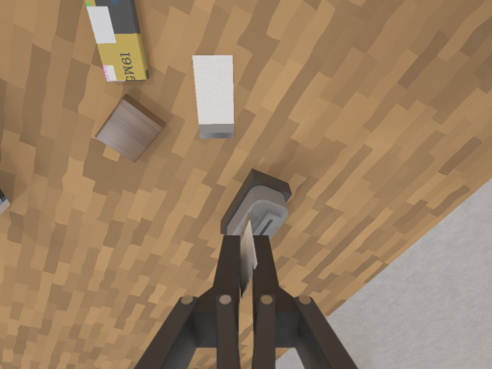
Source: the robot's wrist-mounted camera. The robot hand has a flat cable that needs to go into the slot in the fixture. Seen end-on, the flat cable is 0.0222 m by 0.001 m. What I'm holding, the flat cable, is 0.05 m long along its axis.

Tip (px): x=242, y=227
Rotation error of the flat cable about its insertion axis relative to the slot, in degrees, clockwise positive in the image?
-8
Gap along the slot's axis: 2.7 mm
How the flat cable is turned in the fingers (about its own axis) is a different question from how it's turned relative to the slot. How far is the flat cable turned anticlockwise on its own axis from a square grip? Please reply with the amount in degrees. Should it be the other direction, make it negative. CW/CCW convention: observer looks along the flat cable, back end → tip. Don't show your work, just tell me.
-19
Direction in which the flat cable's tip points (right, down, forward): [-0.07, -0.38, 0.92]
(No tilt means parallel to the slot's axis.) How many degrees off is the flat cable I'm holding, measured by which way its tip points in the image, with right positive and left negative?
-2°
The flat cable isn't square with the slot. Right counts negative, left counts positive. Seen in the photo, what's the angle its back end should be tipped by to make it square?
2°
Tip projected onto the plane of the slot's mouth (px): x=242, y=224
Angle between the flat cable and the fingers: 4°
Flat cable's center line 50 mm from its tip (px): x=248, y=281
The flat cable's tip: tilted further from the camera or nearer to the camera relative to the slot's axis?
Further
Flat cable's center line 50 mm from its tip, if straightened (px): x=248, y=296
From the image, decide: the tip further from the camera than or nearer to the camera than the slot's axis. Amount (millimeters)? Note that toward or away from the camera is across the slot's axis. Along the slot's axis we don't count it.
Nearer, 8.9 mm
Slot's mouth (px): x=263, y=231
